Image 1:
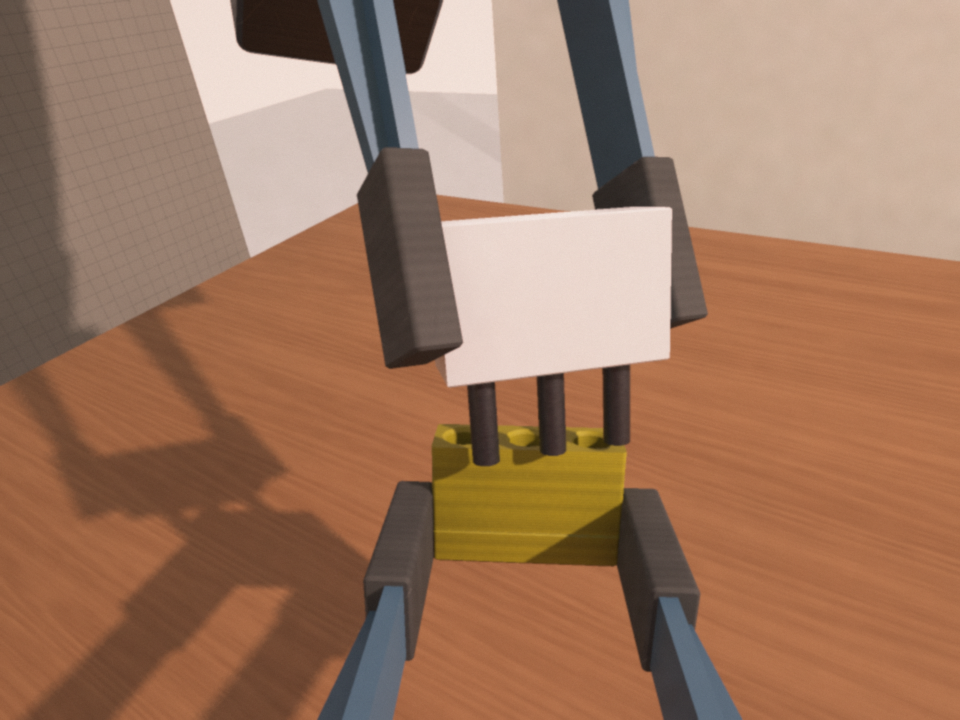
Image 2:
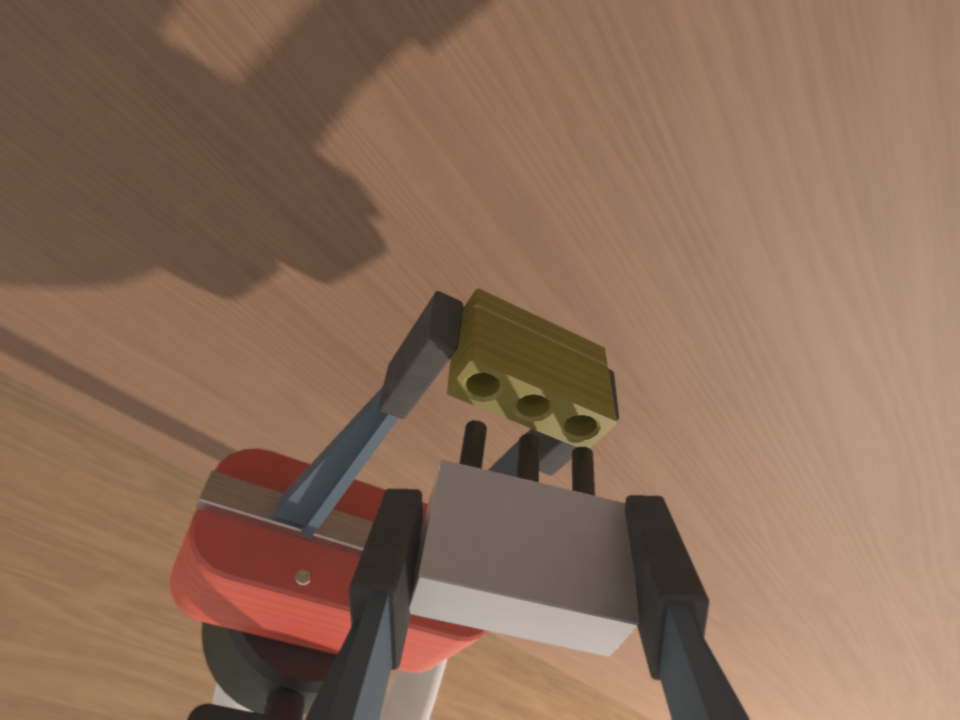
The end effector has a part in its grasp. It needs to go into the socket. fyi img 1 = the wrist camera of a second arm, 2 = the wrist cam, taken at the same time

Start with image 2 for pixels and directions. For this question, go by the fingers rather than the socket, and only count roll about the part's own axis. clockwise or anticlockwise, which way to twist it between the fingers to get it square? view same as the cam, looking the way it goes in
anticlockwise
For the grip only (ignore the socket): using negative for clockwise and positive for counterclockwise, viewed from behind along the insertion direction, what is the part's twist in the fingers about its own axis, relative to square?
-14.3°
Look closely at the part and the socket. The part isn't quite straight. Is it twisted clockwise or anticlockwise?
anticlockwise
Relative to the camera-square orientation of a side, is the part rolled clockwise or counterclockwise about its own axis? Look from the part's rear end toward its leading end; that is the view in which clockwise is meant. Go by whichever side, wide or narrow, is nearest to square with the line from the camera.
clockwise
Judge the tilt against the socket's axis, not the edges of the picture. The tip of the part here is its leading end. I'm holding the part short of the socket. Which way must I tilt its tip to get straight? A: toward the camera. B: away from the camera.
A
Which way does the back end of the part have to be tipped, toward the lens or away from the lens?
Away from the lens
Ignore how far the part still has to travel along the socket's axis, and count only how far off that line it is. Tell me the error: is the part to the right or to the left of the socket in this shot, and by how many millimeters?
To the left, 0.9 millimeters
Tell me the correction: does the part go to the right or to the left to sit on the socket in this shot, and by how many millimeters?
To the right, 0.9 millimeters
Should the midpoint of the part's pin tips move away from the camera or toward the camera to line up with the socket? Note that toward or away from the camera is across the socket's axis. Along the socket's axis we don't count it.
toward
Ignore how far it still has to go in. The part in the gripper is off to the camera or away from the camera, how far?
Away from the camera, 9.1 mm.
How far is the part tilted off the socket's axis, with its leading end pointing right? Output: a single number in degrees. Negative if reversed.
3.2
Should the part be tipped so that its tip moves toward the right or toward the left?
Its tip should move toward the left.
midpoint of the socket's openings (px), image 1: (527, 437)
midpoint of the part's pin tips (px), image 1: (553, 450)
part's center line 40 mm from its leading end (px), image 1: (544, 216)
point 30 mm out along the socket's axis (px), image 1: (532, 279)
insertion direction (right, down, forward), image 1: [-0.01, 0.96, 0.28]
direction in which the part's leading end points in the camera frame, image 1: [0.07, 0.96, 0.26]
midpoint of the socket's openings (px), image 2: (533, 408)
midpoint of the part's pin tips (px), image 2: (529, 440)
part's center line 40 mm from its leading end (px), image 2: (519, 617)
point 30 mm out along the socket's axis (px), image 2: (536, 537)
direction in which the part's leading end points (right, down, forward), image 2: [0.10, -0.65, 0.76]
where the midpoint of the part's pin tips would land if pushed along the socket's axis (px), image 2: (529, 436)
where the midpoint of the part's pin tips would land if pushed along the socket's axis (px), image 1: (552, 456)
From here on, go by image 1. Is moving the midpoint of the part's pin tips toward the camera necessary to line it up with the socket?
no
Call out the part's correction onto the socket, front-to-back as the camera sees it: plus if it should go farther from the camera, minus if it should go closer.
+7.9 mm
